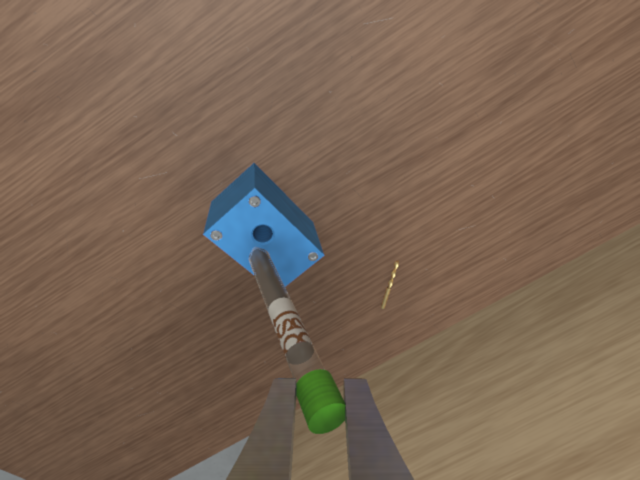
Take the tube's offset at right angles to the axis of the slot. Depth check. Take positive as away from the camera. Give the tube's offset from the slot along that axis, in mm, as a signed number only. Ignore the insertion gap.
-6

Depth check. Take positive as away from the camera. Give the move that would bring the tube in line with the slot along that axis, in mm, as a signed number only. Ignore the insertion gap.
+6

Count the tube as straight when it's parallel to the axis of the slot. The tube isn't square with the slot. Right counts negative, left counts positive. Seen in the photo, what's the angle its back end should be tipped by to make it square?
11.1°

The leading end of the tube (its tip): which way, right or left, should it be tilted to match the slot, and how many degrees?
Right, 11.1°

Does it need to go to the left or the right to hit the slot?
right
